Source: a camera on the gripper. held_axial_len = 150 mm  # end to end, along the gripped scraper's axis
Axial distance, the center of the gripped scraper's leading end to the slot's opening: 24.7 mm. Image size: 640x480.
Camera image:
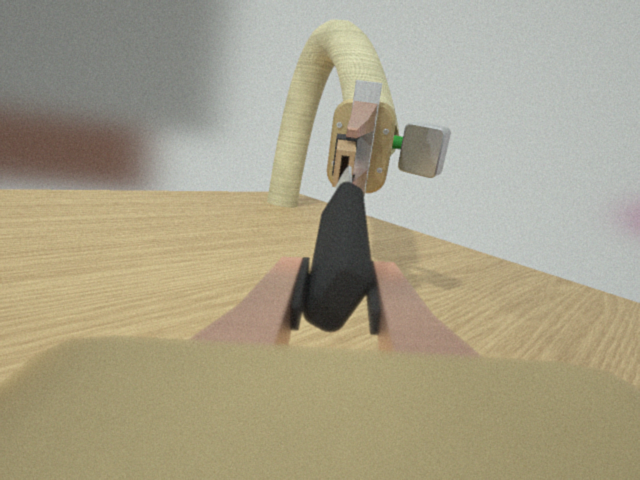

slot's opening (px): (343, 169)
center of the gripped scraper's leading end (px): (343, 173)
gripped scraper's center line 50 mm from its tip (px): (342, 197)
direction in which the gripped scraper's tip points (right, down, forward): [0.06, -0.37, 0.93]
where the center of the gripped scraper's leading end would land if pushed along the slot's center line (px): (344, 165)
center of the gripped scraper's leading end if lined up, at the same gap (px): (343, 178)
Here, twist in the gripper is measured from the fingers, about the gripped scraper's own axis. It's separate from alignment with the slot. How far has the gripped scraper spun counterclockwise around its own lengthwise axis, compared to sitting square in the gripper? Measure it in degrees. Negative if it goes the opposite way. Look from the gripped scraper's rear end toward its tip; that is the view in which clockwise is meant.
-29
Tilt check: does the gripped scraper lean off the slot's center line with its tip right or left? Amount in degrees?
0 deg
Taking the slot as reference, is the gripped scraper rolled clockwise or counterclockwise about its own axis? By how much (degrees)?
clockwise, 24 deg
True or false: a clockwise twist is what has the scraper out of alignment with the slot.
True
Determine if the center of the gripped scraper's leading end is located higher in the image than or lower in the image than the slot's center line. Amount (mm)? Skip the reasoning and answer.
higher, 2.8 mm
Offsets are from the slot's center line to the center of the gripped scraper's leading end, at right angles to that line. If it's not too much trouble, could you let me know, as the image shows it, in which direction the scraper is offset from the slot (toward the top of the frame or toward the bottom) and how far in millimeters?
Toward the top of the frame, 2.8 mm
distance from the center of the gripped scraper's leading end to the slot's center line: 2.8 mm
